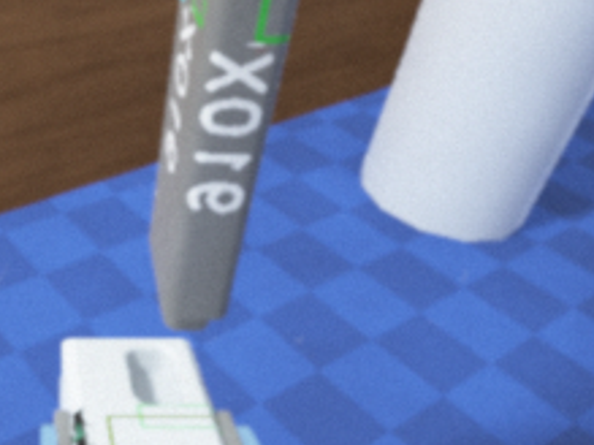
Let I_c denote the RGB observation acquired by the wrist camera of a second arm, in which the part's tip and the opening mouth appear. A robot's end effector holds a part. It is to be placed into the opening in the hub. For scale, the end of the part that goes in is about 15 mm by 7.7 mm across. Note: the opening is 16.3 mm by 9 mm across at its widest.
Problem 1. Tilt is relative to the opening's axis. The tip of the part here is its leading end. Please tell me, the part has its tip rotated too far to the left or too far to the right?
Too far to the left.
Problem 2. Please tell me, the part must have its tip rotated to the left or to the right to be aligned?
To the right.
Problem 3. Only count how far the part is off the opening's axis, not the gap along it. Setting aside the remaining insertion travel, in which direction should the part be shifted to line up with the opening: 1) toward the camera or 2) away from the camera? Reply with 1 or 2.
1
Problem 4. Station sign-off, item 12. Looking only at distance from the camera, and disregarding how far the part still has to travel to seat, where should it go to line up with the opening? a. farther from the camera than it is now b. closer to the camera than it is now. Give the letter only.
b
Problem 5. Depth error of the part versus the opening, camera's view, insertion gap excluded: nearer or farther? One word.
farther
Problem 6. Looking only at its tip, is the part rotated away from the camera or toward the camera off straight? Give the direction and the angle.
Away from the camera, 12°
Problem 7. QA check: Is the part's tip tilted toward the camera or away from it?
The tip is tilted 12° away from the camera.
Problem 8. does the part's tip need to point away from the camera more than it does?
no
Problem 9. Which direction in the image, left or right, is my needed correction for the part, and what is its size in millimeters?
Left, 3.1 mm
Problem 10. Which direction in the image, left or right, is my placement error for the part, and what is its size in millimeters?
Right, 3.1 mm
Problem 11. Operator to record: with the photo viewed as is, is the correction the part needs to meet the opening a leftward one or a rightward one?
Leftward
